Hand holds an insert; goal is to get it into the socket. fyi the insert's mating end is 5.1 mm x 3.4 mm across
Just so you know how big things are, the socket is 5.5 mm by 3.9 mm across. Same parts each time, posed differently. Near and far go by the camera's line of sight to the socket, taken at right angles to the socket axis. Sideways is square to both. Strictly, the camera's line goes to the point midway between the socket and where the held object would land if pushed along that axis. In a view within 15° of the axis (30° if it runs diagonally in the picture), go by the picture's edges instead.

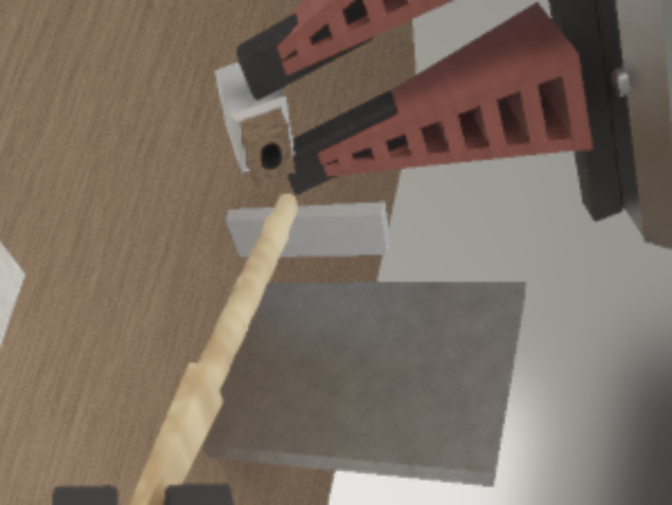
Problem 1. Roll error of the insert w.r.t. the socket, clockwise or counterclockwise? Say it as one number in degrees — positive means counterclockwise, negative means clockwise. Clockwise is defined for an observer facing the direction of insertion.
1
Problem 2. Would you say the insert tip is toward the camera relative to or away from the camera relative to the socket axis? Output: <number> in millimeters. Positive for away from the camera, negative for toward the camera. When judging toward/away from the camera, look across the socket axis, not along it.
1.4
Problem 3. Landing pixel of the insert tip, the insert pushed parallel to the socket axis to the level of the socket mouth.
x=272, y=163
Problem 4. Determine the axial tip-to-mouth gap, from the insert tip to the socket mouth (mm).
17.5 mm

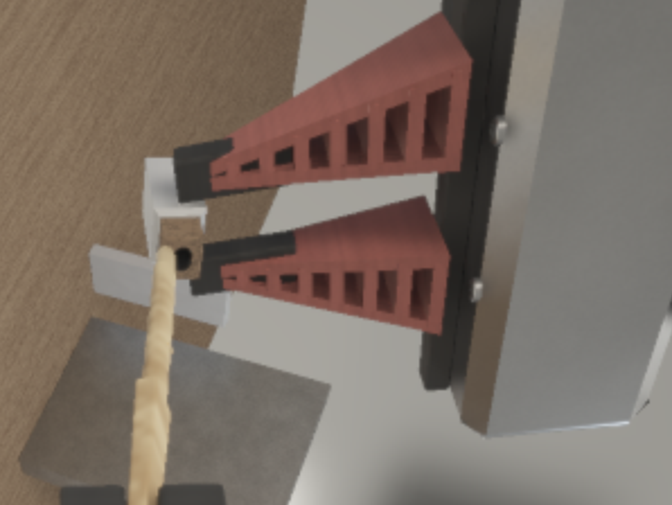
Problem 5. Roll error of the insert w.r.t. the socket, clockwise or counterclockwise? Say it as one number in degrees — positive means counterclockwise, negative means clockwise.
18
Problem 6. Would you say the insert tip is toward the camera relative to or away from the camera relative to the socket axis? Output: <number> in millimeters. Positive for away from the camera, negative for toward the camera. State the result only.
-3.4
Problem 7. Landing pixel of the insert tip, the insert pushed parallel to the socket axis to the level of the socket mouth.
x=165, y=249
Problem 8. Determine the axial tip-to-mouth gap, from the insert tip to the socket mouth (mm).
2.9 mm

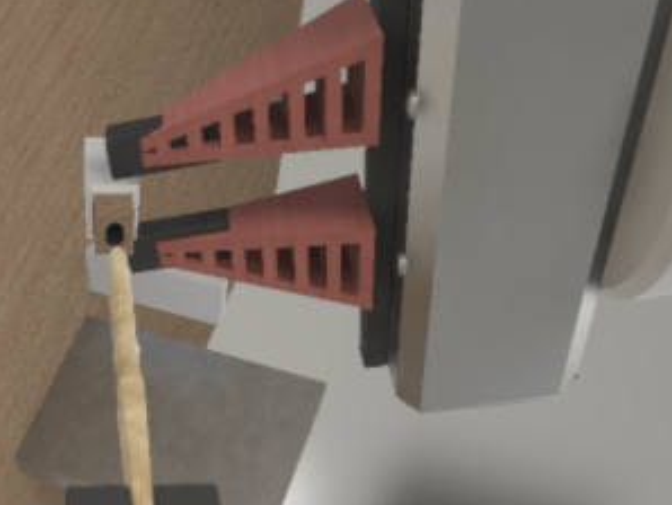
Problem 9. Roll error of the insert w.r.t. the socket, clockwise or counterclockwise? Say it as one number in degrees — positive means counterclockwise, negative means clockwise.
0
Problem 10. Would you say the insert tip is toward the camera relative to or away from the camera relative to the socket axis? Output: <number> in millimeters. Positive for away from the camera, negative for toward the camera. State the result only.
0.0
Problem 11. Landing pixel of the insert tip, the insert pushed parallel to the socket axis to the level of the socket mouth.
x=114, y=234
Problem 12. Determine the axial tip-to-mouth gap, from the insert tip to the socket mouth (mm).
9.4 mm

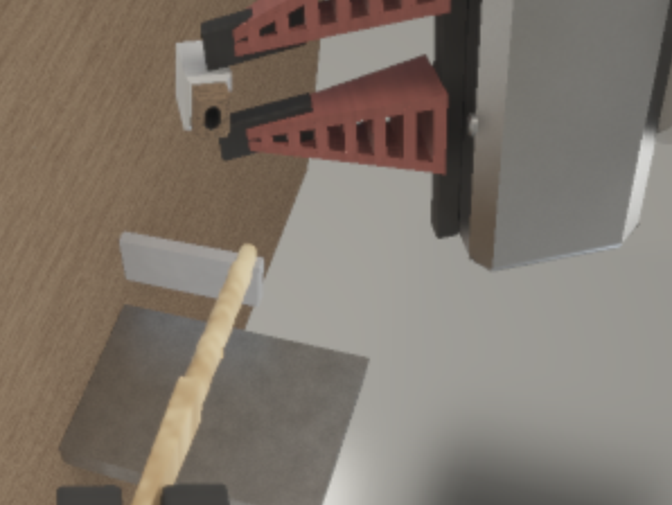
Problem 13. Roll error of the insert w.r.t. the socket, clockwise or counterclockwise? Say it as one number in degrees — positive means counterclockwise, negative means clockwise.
1
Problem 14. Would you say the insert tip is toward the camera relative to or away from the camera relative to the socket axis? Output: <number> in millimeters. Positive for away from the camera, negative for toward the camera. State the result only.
3.8
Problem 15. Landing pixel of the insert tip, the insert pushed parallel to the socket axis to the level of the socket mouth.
x=211, y=134
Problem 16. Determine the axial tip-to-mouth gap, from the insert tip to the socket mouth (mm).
58.1 mm

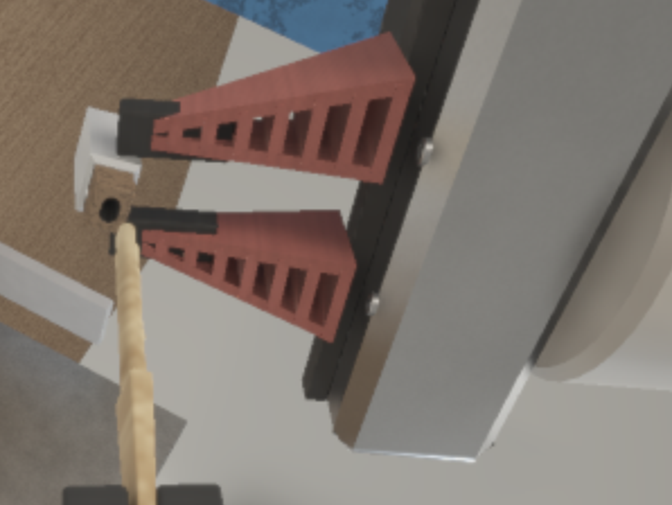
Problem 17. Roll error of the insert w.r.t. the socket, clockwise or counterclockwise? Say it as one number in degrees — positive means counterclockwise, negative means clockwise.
1
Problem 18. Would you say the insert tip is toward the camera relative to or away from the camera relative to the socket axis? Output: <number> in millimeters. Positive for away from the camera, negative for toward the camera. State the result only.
1.3
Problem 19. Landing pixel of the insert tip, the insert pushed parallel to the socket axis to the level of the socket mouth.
x=123, y=214
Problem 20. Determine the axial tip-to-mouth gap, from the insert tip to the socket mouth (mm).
8.2 mm

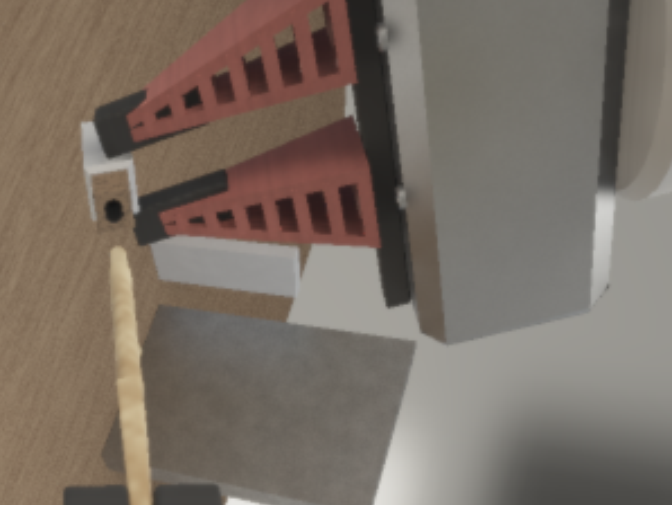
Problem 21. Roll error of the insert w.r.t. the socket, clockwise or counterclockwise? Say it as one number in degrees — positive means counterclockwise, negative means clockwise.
0
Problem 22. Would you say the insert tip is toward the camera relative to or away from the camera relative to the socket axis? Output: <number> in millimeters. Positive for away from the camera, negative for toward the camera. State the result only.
0.0
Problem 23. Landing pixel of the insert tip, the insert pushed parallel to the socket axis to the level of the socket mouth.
x=113, y=211
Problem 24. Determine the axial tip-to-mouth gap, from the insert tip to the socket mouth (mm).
20.0 mm

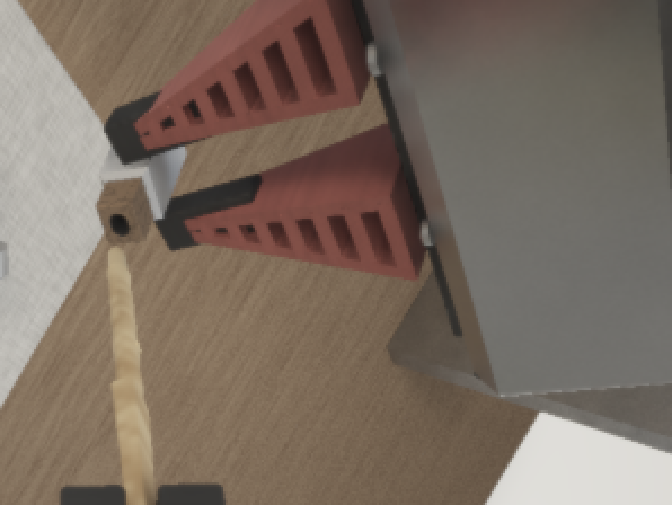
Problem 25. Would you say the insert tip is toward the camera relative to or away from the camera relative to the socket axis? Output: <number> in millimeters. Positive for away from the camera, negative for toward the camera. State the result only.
0.6
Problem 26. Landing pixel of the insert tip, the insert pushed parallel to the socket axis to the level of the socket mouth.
x=127, y=231
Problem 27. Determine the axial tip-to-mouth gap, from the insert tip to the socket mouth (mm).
8.7 mm

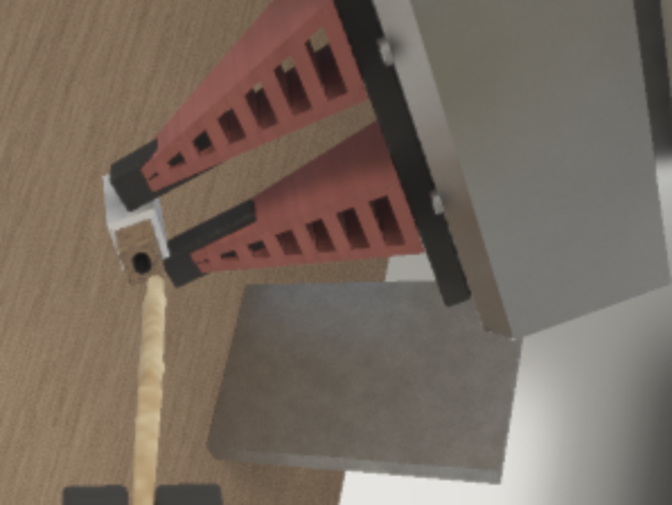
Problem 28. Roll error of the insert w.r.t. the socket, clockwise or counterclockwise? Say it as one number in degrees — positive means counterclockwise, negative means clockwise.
-20
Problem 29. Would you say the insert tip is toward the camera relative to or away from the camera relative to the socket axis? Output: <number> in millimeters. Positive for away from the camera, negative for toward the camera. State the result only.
-1.2
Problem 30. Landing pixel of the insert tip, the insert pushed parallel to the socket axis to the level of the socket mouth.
x=151, y=256
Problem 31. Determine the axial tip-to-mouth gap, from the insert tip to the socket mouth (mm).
12.0 mm
